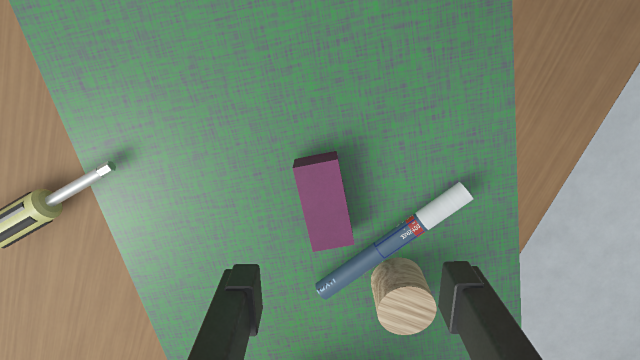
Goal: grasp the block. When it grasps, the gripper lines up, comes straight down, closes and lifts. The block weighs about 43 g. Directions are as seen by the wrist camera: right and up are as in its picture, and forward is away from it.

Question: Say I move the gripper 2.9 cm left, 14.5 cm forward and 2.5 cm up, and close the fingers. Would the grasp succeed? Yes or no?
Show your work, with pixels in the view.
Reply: Open fingertips: (252, 199) and (340, 197)
Their height above the table: 0.8 cm
Way in: a finger hits the block at (342, 192).
Answer: No
